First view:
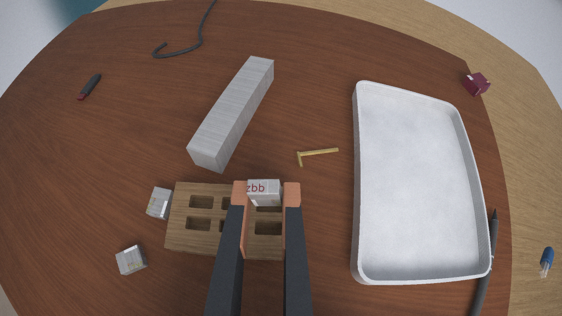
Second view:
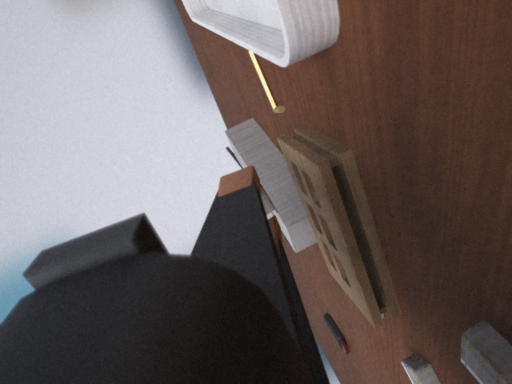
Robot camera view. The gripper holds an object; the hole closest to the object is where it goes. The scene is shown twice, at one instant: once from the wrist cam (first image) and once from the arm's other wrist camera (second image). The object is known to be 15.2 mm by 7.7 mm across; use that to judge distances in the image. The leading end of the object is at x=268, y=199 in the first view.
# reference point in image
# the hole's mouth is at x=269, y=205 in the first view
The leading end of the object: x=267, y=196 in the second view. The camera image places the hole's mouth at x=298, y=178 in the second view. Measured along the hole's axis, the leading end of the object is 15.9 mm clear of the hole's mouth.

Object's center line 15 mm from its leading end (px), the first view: x=264, y=190
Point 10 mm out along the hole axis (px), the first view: x=269, y=199
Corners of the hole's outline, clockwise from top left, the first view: x=256, y=198, x=282, y=199, x=282, y=212, x=255, y=211
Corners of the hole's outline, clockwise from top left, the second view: x=289, y=159, x=296, y=165, x=308, y=197, x=301, y=190
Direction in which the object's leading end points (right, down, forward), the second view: [0.83, -0.55, 0.08]
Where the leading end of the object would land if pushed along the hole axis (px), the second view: x=300, y=179
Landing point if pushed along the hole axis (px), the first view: x=269, y=208

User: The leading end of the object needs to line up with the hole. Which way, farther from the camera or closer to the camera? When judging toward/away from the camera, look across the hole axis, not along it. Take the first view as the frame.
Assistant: Farther

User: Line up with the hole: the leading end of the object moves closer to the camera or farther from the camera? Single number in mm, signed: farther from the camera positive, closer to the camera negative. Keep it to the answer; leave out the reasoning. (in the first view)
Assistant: 2.2

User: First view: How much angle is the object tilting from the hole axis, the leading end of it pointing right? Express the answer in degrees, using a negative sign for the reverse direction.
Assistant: 6

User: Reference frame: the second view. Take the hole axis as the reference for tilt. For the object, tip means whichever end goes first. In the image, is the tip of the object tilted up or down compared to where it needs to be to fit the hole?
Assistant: up

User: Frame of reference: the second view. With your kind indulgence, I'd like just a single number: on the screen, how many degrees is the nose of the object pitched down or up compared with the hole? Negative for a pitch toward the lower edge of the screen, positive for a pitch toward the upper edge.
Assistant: +7°
